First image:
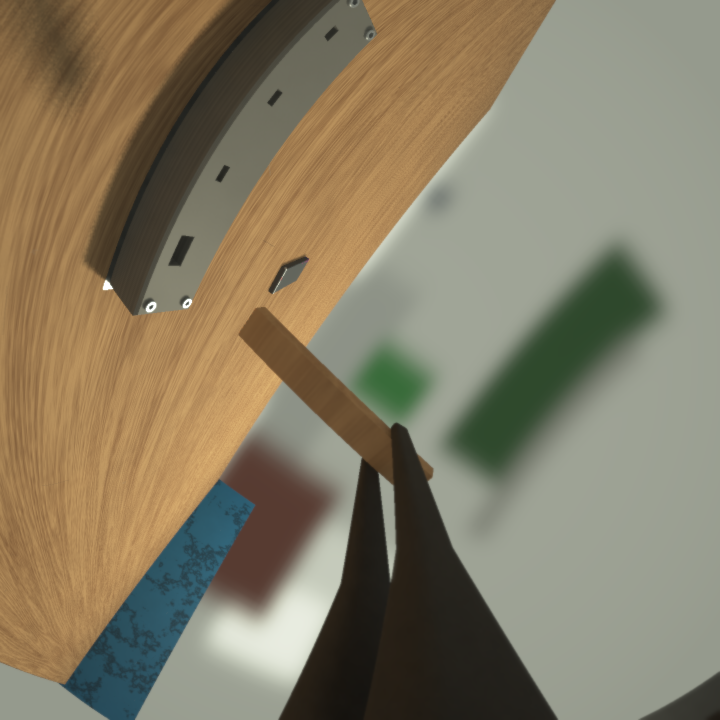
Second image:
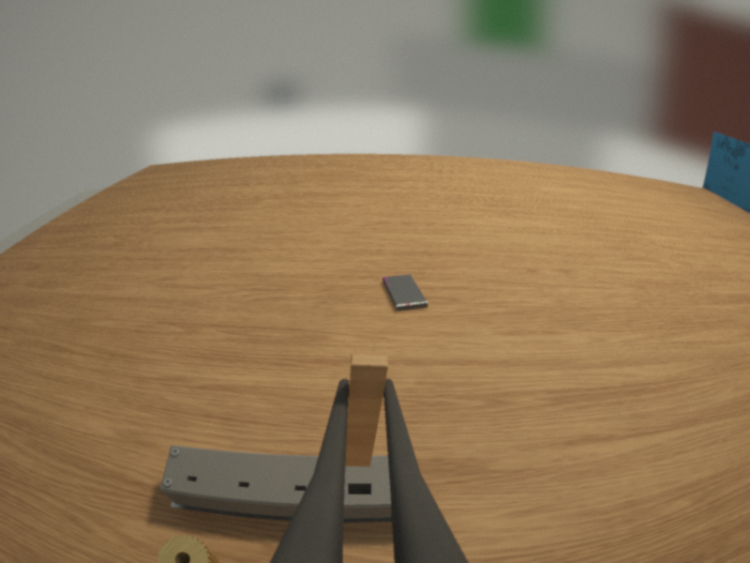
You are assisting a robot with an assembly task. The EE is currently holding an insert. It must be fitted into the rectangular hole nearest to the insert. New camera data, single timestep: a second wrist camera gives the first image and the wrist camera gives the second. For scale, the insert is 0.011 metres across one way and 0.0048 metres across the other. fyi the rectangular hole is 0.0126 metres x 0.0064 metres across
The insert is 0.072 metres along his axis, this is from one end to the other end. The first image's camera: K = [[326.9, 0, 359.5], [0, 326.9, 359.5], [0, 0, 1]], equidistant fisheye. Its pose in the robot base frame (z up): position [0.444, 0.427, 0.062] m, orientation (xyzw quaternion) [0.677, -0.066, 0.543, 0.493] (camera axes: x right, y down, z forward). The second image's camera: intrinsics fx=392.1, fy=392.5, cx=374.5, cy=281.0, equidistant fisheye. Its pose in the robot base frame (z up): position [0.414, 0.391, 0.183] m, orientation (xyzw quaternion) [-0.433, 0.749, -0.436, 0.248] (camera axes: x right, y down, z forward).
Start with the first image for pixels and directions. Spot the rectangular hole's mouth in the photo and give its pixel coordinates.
[181, 251]
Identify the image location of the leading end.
[250, 319]
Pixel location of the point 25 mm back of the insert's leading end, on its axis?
[306, 376]
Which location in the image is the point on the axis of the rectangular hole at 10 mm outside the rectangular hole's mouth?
[195, 265]
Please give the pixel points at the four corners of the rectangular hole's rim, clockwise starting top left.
[182, 235], [194, 237], [180, 265], [168, 265]
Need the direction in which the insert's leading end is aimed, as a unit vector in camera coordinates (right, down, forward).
[-0.72, -0.69, 0.05]
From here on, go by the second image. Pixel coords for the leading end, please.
[357, 462]
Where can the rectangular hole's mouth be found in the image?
[359, 488]
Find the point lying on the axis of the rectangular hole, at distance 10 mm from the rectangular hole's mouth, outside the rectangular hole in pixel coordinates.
[359, 482]
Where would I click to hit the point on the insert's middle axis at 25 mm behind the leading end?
[360, 435]
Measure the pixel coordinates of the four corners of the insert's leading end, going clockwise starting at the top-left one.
[345, 457], [369, 458], [369, 466], [345, 465]
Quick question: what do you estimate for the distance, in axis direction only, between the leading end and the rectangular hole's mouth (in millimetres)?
42 mm
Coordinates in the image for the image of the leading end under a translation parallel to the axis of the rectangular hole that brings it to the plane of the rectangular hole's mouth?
[359, 491]
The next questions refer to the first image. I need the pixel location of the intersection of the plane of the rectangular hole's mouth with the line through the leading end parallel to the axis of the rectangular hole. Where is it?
[177, 250]
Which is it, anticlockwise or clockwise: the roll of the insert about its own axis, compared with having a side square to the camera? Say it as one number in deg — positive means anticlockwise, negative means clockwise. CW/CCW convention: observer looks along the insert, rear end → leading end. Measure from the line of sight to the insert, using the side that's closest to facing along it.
28
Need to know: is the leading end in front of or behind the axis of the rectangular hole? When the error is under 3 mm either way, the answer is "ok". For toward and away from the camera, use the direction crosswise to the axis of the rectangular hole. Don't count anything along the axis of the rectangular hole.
ok
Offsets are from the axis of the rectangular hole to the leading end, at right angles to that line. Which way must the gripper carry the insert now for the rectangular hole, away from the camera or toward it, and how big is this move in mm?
Away from the camera, 2 mm.
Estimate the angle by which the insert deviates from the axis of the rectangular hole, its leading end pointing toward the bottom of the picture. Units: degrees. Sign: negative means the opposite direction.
-3
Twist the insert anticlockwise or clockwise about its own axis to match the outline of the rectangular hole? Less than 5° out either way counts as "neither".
neither
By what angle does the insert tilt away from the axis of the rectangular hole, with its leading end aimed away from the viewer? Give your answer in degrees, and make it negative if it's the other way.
-3
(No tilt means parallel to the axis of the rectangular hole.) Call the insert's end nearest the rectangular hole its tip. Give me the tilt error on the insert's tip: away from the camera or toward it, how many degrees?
Toward the camera, 3°
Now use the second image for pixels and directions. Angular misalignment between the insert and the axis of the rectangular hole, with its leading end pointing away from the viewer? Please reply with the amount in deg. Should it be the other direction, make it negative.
-1
